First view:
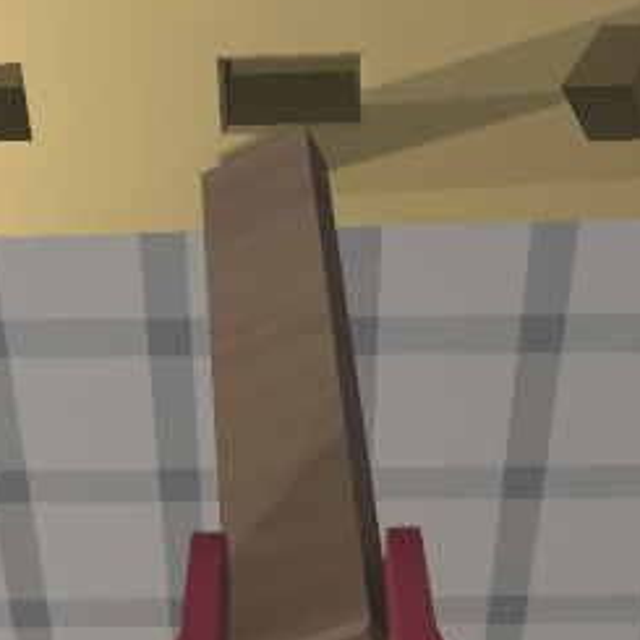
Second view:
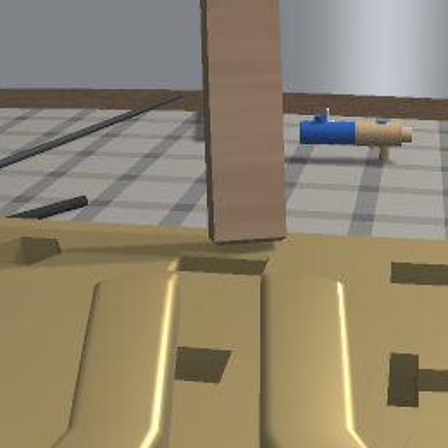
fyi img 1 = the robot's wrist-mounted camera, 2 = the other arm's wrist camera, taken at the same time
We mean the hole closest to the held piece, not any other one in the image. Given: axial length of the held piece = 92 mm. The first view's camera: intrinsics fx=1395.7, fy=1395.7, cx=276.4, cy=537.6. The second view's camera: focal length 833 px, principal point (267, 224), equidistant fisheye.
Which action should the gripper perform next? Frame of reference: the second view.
Swing the held piece's tail end 13.7° nearer to the camera, pivoting on its tip. Roll it 24.9° clockwise, as seen from its tail end. Shift the held piece 7.0 mm to the left and 9.1 mm nearer to the camera. Then slide it straight in.

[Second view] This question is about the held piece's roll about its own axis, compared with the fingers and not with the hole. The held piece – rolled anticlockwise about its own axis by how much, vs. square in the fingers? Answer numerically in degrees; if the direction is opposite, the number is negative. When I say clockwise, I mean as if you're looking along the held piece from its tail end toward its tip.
24.5
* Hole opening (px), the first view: (293, 94)
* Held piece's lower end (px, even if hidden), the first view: (263, 163)
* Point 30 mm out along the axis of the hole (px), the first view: (295, 179)
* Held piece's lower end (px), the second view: (247, 241)
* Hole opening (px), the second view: (219, 262)
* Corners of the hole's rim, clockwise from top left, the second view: (182, 252), (265, 256), (258, 273), (172, 268)
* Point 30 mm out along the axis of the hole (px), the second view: (215, 141)
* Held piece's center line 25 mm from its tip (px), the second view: (243, 141)
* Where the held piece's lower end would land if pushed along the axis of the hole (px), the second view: (247, 247)
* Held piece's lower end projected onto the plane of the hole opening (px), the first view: (263, 159)

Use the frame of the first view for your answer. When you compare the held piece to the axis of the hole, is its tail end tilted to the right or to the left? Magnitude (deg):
4.0° right
